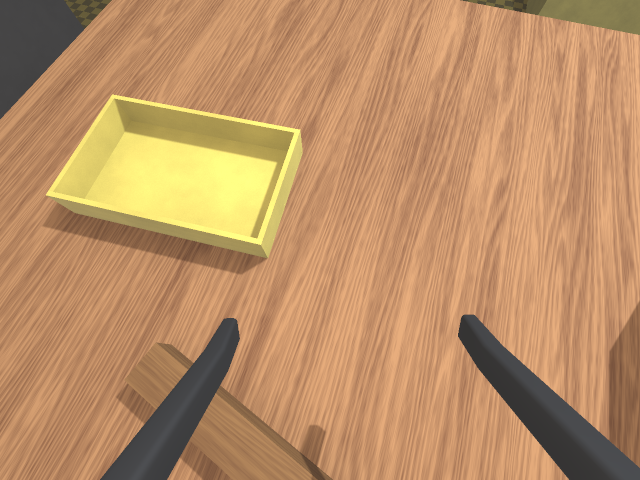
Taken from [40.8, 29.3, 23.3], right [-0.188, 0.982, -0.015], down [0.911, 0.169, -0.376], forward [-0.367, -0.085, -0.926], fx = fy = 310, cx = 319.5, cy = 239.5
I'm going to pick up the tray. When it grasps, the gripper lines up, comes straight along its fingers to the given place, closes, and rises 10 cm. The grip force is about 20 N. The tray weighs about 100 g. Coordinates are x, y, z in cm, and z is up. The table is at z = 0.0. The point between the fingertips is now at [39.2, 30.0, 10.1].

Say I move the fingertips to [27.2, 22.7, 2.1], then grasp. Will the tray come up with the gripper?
Yes
